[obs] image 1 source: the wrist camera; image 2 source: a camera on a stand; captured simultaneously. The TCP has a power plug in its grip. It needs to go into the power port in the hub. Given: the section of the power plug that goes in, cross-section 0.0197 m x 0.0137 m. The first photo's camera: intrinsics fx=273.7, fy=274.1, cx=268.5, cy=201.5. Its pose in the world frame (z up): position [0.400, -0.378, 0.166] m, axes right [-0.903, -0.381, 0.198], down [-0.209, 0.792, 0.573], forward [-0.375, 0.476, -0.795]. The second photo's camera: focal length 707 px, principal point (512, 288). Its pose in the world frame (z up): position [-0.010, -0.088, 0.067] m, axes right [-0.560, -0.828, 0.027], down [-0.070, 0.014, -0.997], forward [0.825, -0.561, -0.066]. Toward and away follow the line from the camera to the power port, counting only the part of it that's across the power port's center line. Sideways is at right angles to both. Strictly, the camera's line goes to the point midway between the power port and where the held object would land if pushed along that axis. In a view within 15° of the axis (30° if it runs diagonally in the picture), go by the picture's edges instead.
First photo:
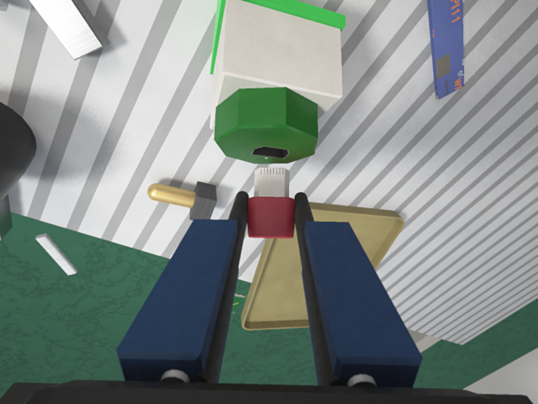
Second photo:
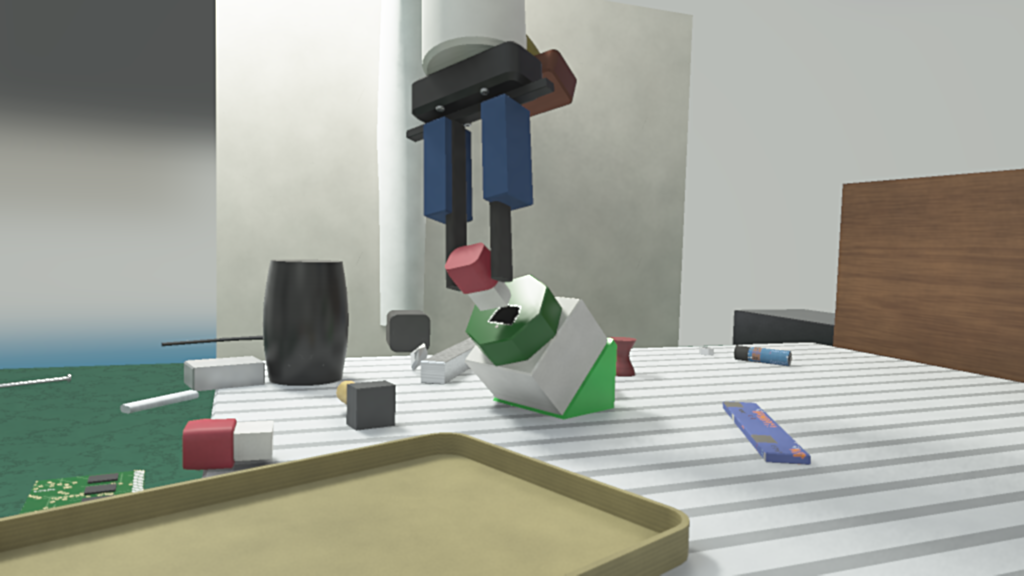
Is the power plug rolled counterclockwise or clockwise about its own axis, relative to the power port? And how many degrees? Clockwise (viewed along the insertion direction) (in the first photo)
Counterclockwise, 18 degrees
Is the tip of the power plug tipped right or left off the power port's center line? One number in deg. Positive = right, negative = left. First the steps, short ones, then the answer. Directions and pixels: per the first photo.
Tip at (272, 171)
30 mm back along its center line: (271, 223)
If it were straight, that would be at (271, 223)
The difference has a component of 0.0 px left
At about 1.81 px/mm, that's 0.0 / 1.81 = 0.0 mm
Its rear end leans asin(0.0 / 30) = 0° that way
Final answer: 0
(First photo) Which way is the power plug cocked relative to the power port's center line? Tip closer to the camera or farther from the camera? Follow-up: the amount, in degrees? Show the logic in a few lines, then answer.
If it were straight, the power plug would be seen about 73° from end-on
It's seen about 73° from end-on
Its rear end leans 73 - 73 = 0°
Final answer: 0 degrees
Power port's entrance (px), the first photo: (271, 152)
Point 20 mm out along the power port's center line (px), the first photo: (270, 185)
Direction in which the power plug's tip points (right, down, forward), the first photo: [0.02, -0.98, 0.18]
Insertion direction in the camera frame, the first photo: [0.02, -0.98, 0.18]
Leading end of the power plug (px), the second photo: (497, 300)
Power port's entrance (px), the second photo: (506, 314)
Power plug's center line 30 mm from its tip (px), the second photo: (471, 265)
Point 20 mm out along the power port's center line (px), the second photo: (489, 291)
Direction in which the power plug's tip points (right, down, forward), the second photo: [0.49, 0.68, 0.54]
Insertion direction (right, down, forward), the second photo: [0.49, 0.68, 0.54]
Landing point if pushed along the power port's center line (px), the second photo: (507, 313)
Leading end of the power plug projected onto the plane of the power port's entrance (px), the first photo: (272, 151)
